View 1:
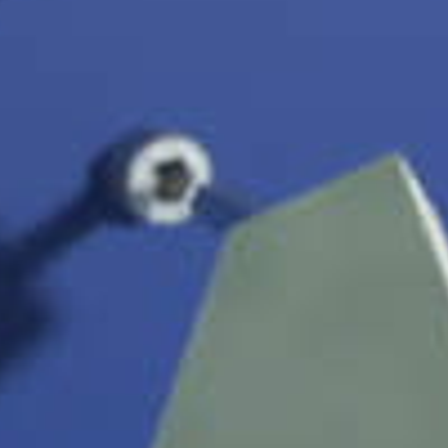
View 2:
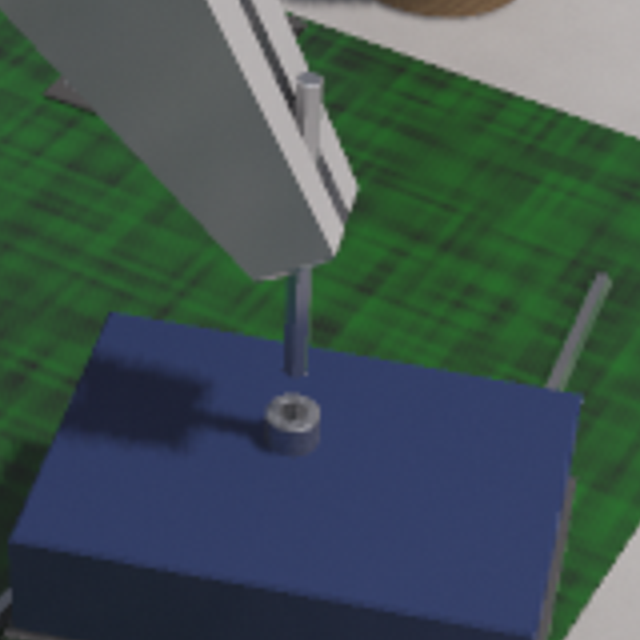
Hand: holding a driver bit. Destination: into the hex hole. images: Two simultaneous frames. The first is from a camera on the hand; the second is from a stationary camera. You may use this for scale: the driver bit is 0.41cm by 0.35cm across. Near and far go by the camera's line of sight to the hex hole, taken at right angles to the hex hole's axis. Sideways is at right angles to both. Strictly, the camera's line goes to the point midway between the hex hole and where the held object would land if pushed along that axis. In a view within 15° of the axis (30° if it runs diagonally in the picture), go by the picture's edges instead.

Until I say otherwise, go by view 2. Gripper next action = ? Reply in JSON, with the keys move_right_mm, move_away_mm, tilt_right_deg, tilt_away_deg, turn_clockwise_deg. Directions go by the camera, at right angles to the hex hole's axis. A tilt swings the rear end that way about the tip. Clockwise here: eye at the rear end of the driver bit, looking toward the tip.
{"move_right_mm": 0.0, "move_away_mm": 0.0, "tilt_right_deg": 0, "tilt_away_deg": 0, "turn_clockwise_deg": 0}
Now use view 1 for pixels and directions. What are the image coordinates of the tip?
[207, 200]
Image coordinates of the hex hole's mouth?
[171, 181]
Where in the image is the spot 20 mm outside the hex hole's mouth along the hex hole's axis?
[262, 229]
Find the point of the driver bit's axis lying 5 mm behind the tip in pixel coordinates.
[230, 212]
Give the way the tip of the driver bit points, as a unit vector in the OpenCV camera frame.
[-0.50, -0.21, 0.84]
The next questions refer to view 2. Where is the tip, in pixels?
[295, 371]
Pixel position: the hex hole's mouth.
[293, 411]
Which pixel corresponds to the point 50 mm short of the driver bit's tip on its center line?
[308, 109]
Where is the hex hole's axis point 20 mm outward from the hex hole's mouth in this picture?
[297, 315]
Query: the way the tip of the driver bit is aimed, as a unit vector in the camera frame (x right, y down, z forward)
[-0.08, 0.73, 0.68]
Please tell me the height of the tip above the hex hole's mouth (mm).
8.5 mm
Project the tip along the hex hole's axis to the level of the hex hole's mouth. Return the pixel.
[293, 411]
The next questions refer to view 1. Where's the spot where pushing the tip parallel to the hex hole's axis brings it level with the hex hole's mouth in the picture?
[171, 181]
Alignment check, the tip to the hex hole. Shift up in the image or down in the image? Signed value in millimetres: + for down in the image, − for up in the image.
0.0
